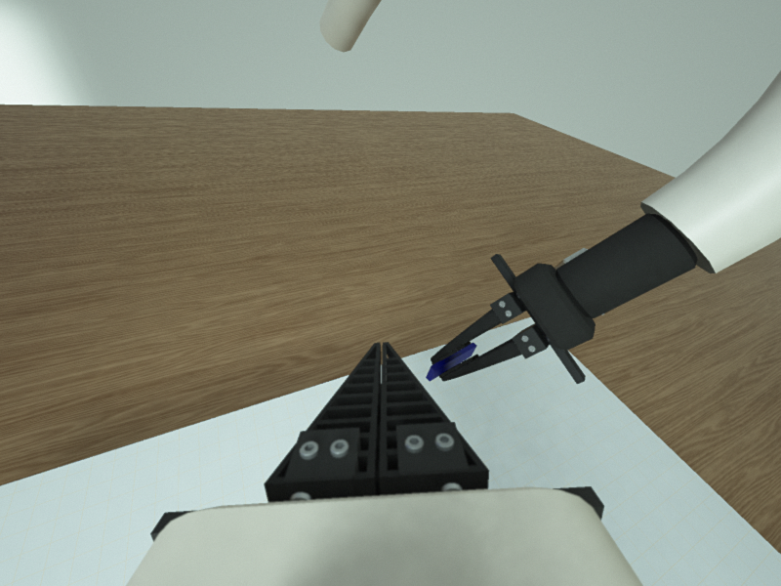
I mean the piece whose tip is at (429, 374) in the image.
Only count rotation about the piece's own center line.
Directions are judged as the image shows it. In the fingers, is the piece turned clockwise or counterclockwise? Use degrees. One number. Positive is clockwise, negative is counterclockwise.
-24
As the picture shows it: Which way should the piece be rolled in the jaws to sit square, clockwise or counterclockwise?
clockwise
